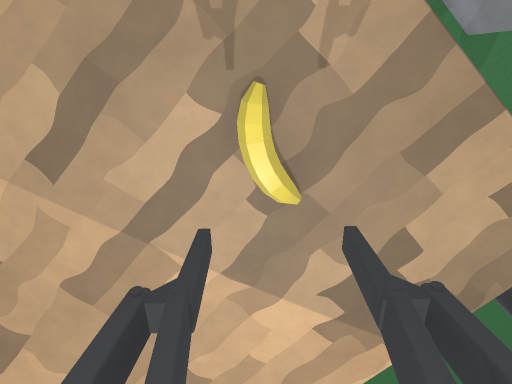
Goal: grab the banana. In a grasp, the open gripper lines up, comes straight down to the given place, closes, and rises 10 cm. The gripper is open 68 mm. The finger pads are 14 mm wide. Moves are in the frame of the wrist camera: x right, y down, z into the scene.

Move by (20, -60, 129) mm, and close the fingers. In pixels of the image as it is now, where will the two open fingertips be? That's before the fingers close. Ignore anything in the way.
(252, 154) and (325, 153)

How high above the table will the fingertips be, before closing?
16 mm

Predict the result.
A finger hits the banana on the way in.
